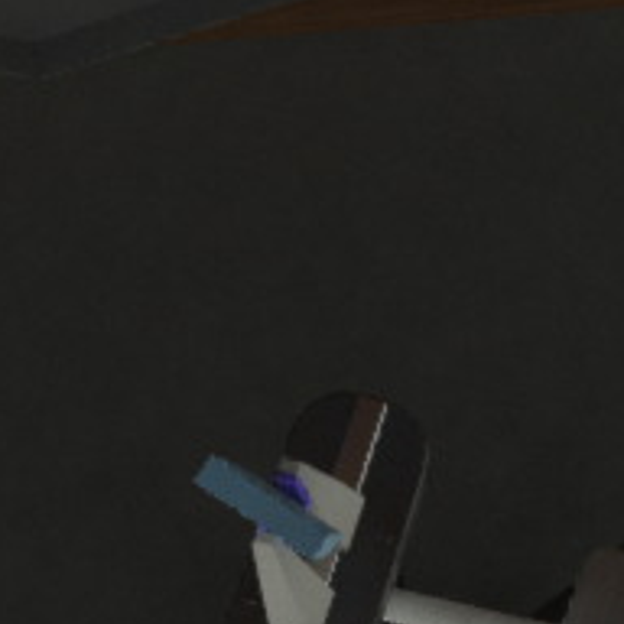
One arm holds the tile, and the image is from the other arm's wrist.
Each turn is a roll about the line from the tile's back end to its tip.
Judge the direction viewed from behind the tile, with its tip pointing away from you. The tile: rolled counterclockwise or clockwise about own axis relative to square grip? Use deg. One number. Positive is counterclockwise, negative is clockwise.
16
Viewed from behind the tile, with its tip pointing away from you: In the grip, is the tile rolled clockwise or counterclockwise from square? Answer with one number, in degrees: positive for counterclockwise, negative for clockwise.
16
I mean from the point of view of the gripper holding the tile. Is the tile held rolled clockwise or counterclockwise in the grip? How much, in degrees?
Counterclockwise, 16°
